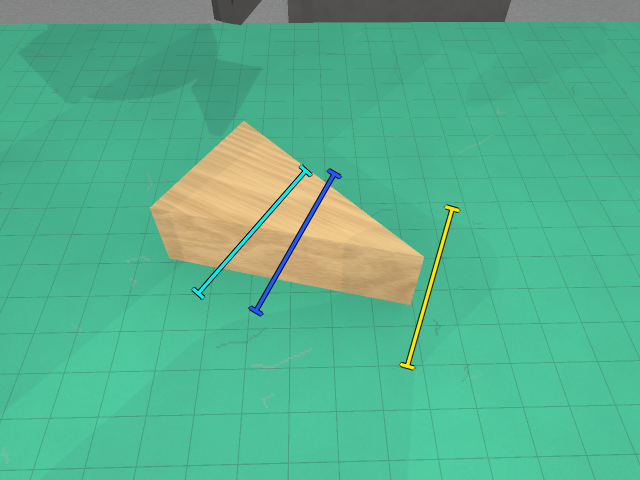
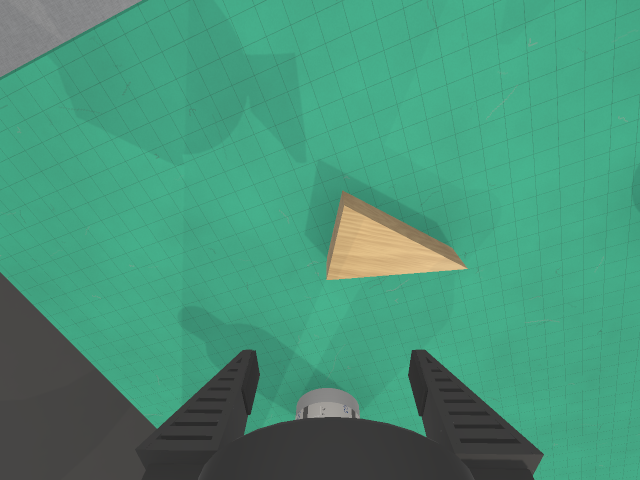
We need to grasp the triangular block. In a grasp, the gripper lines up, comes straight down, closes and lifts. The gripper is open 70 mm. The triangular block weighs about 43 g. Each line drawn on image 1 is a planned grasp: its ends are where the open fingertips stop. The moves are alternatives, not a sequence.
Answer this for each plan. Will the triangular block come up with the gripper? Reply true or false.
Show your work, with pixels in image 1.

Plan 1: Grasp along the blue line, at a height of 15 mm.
Open fingertips: (255, 311) and (334, 173)
Way in: clear.
The fingers overlap it by 14 mm from their tips.
Width at the pads: 32 mm
Once gripped, the pads press on it about 15° from head-on.
Weight: about 43 g
Center of mass: (270, 216), 14 mm horizontally from the middle of where it's gripped
The pads can hold that.
Answer: true

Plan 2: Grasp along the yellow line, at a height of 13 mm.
Open fingertips: (407, 366) and (452, 208)
Way in: clear.
The fingers overlap it by 16 mm from their tips.
Width at the pads: 1 mm
Once gripped, the pads press on it about 15° from head-on.
Weight: about 43 g
Center of mass: (270, 216), 58 mm horizontally from the middle of where it's gripped
The pads can hold that.
Answer: true
